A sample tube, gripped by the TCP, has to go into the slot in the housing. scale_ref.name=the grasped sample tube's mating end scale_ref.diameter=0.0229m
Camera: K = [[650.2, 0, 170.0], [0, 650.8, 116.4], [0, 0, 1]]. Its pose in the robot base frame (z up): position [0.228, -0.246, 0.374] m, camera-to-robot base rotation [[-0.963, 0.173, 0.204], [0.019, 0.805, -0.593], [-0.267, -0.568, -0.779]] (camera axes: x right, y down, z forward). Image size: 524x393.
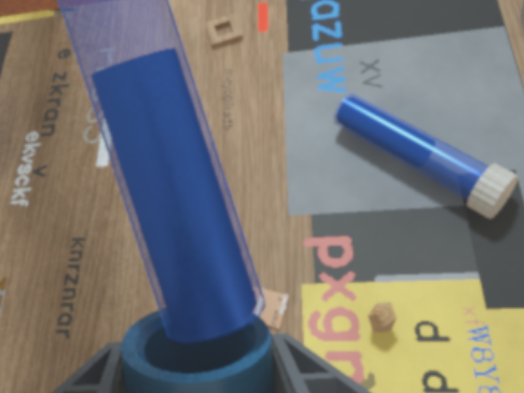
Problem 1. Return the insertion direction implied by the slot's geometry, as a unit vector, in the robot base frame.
[0.12, 0.67, -0.73]

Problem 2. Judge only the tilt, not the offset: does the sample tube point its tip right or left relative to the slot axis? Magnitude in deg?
Right, 12 deg

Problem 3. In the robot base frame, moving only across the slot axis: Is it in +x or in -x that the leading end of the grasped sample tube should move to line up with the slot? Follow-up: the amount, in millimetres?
+x, 5.1 mm

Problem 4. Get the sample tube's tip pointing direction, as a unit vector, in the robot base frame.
[-0.13, 0.76, -0.64]

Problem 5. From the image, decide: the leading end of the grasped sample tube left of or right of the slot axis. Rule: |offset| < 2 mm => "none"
Right

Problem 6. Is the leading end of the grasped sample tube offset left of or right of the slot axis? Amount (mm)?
Right, 5.2 mm

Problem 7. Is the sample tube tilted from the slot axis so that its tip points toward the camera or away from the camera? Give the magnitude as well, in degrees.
Toward, 10 deg

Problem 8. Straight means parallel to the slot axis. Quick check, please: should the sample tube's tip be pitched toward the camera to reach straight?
No
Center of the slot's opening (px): (195, 337)
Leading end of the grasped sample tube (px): (217, 321)
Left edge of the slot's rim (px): (143, 342)
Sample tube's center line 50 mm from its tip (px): (147, 105)
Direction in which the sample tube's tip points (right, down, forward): [0.31, 0.95, 0.02]
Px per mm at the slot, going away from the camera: 2.4
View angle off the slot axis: 60 deg
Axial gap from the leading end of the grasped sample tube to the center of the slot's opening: 3.5 mm
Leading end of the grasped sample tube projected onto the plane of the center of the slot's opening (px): (218, 335)
